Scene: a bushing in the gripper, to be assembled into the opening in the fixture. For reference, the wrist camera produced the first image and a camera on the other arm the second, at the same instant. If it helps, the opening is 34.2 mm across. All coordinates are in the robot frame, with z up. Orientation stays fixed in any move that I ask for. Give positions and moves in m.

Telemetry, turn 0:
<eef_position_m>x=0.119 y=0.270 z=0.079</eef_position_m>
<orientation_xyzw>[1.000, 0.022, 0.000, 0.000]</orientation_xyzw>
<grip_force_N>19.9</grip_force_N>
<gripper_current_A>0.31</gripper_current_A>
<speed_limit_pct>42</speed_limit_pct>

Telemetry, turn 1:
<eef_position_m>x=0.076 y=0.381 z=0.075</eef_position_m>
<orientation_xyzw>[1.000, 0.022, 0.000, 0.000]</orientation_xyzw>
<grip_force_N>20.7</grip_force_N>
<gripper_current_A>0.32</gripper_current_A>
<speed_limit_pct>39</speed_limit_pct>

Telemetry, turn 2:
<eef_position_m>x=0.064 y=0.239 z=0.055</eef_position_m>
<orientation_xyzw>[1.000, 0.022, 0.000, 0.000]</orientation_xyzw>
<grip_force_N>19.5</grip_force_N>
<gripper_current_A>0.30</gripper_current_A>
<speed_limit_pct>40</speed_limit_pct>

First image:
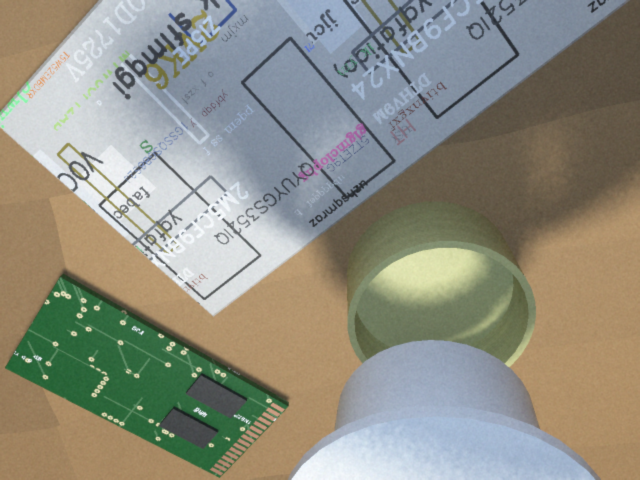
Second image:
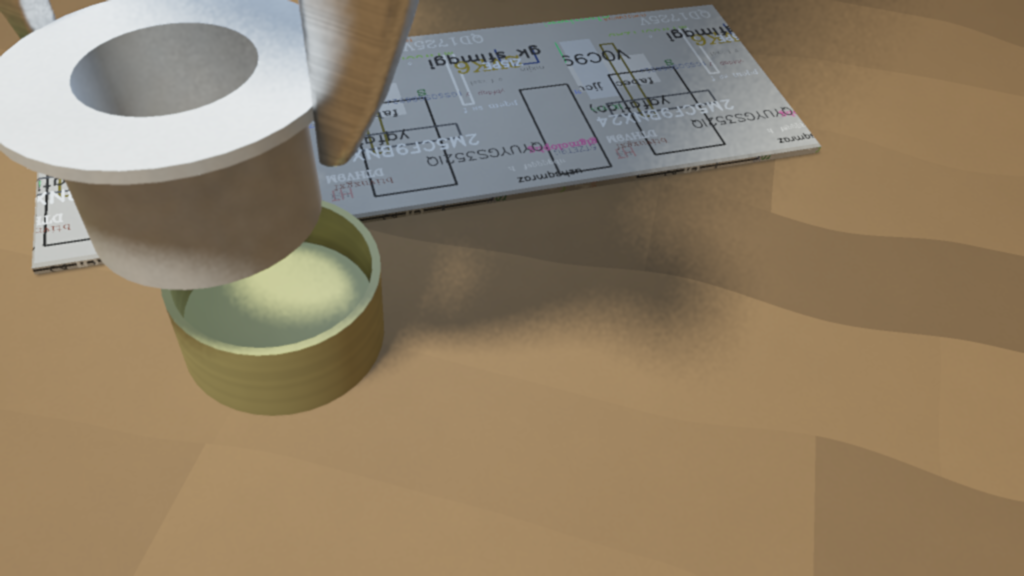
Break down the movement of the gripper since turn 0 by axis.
x=-0.055 y=-0.031 z=-0.024

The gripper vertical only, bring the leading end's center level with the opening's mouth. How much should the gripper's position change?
x=0.000 y=0.000 z=-0.019

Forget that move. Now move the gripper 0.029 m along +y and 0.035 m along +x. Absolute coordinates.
x=0.099 y=0.268 z=0.055
